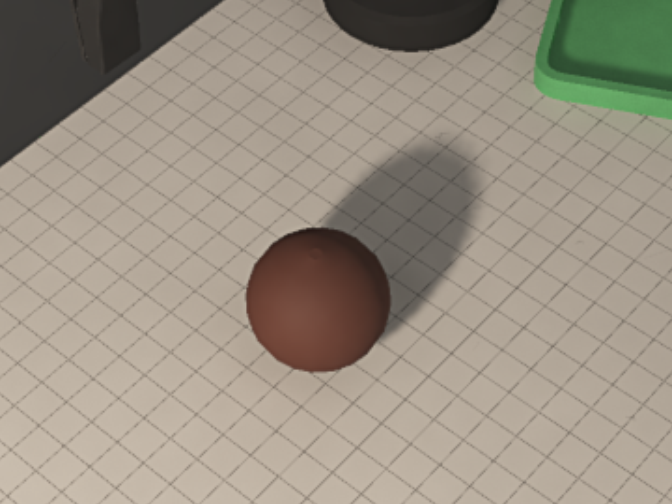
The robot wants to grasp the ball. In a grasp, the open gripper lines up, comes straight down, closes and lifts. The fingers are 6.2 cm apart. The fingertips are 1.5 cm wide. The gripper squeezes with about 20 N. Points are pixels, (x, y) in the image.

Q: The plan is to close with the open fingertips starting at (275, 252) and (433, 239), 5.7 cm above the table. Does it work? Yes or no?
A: No
